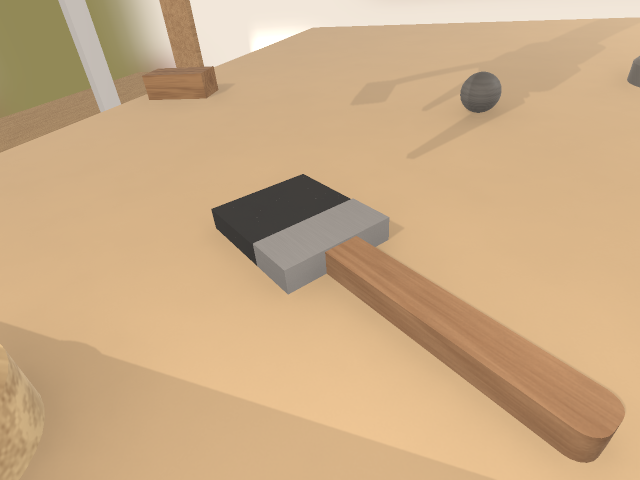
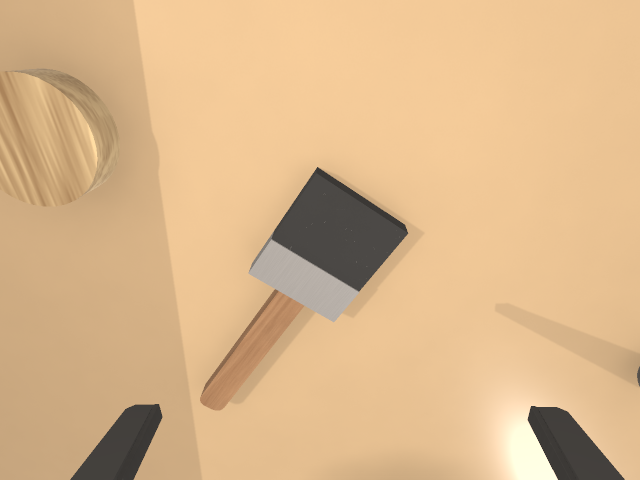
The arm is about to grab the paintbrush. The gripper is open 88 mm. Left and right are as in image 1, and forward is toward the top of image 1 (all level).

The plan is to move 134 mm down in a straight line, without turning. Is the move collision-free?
Yes.
